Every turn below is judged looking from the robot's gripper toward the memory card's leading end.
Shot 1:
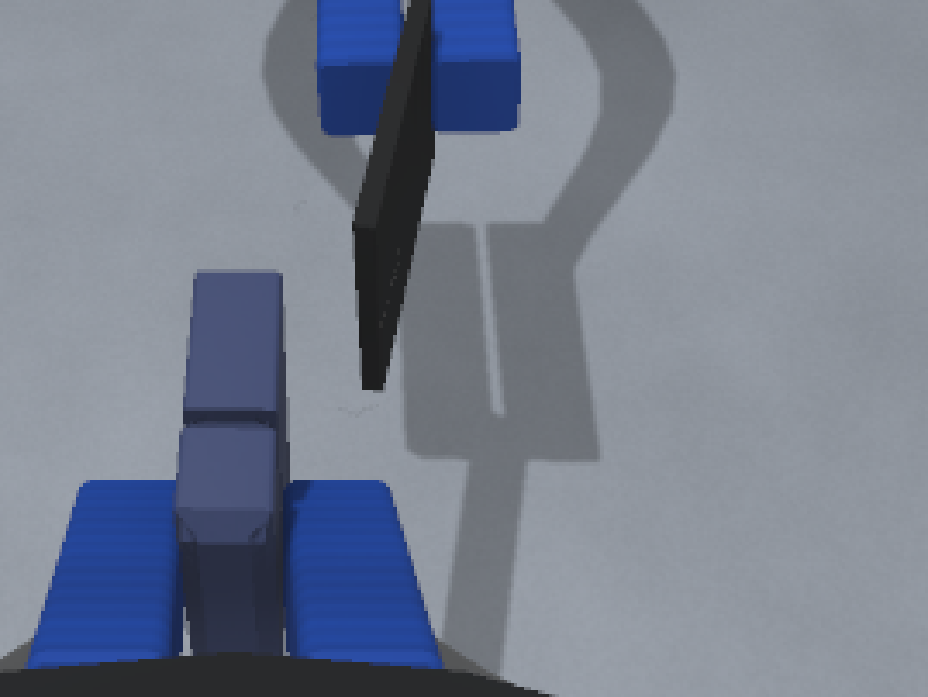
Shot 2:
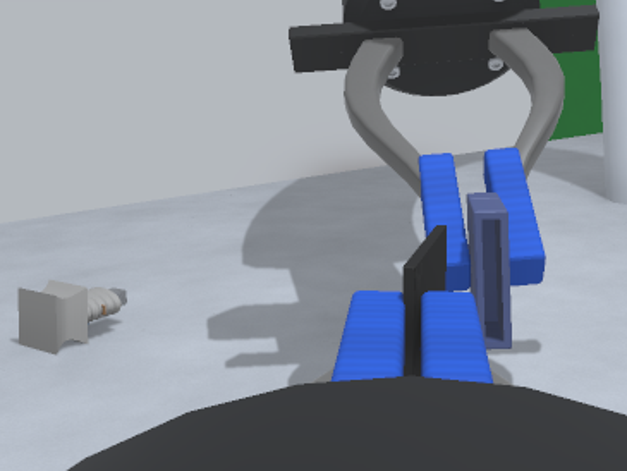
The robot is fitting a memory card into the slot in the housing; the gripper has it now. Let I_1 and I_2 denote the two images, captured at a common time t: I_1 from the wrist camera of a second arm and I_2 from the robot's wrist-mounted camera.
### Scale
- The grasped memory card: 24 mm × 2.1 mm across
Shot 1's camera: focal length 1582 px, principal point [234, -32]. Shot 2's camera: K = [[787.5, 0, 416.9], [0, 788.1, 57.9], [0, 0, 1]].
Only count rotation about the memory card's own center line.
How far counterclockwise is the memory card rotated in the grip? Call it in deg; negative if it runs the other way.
0
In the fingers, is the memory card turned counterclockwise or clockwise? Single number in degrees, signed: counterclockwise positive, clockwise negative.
0
